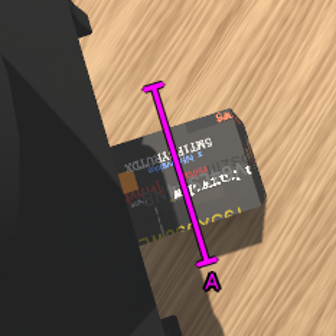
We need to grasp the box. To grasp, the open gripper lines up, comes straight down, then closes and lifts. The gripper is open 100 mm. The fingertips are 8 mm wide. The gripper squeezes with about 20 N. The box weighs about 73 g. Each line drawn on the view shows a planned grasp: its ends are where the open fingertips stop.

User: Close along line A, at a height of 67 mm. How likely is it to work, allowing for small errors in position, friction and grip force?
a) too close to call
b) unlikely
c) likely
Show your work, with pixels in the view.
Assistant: Open fingertips: [153, 87] and [206, 262]
Way in: clear.
The fingers overlap it by 8 mm from their tips.
Width at the pads: 54 mm
Once gripped, the pads press on it head-on.
Weight: about 73 g
Center of mass: [195, 176], 2 mm horizontally from the middle of where it's gripped
The pads can hold that.
Answer: c
